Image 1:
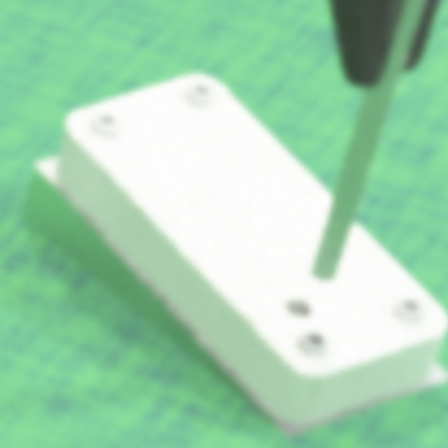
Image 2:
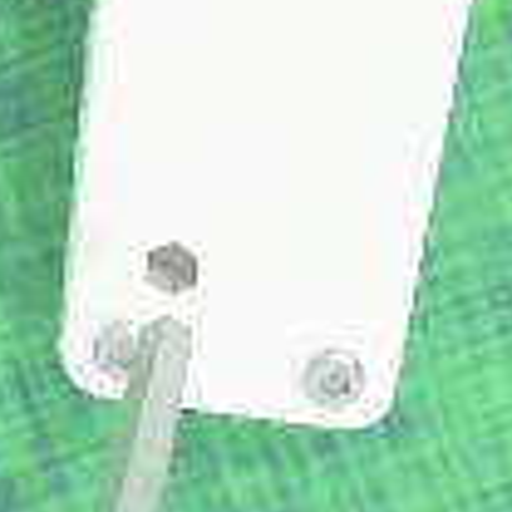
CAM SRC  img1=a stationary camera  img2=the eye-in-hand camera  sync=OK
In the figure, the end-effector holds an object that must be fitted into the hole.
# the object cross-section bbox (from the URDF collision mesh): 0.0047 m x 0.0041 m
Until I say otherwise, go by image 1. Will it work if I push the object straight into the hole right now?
No. Swing the object's tail end 3° further from the camera, pivoting on its tip. Turn it 7° clockwise, as seen from its tail end. Shift the object 2.0 mm to the left and 1.2 mm further from the camera. Then slide it straight in.
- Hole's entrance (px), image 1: [298, 307]
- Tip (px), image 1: [323, 275]
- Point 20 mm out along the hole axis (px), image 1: [330, 207]
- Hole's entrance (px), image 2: [171, 269]
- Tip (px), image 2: [167, 337]
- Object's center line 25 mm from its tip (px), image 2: [129, 496]
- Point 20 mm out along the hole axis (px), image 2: [155, 376]
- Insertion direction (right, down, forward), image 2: [0.04, -0.50, 0.86]
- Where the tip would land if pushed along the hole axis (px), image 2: [174, 294]
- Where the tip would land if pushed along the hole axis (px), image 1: [309, 316]
